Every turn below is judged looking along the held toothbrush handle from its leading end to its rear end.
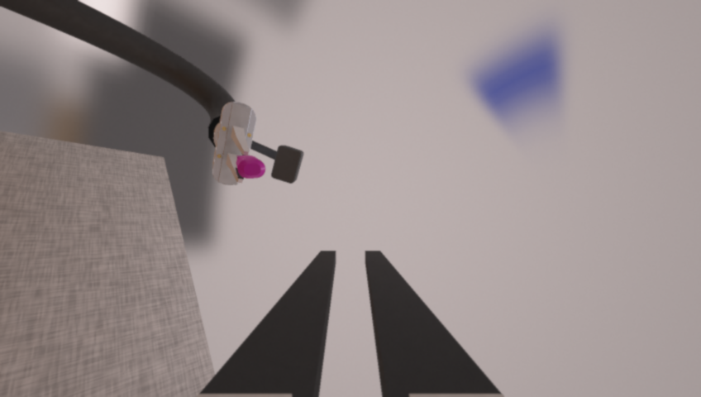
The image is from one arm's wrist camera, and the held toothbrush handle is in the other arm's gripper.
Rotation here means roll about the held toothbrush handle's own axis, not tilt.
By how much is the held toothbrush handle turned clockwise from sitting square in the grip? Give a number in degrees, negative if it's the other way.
-15
